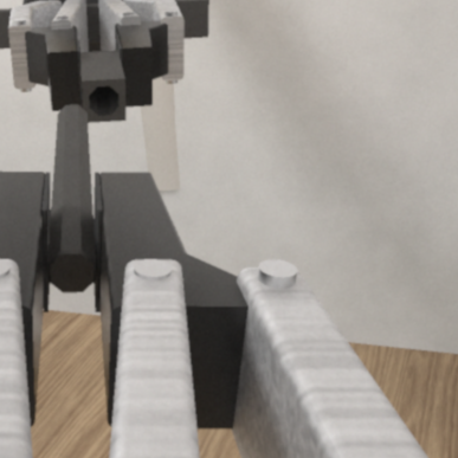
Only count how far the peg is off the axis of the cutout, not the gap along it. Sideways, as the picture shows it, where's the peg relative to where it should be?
Too far left
